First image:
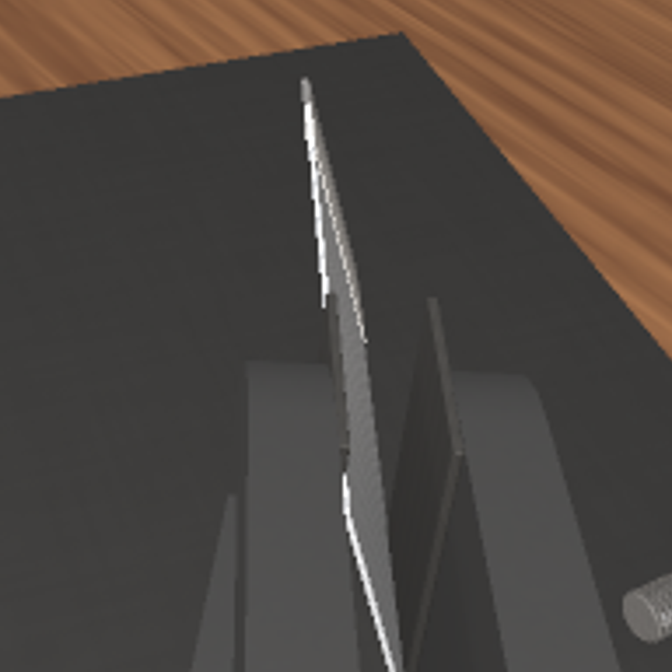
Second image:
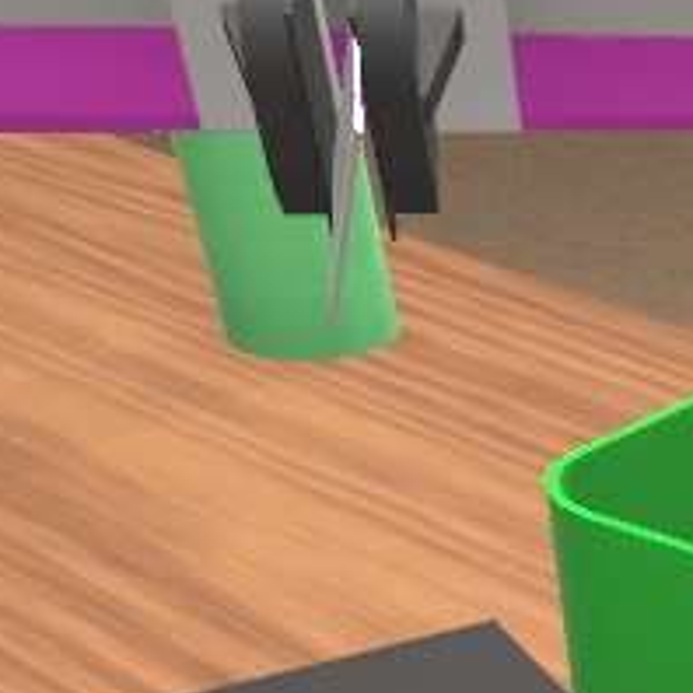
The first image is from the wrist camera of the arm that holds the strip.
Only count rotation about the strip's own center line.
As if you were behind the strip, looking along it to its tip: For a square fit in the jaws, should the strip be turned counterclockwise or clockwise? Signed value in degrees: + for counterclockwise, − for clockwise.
-18
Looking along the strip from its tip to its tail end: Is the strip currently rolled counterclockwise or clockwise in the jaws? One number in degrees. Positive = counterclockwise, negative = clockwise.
-18
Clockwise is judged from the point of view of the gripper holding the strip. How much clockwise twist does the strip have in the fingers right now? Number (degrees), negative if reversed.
-18
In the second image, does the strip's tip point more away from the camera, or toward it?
toward
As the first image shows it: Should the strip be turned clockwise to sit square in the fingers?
yes
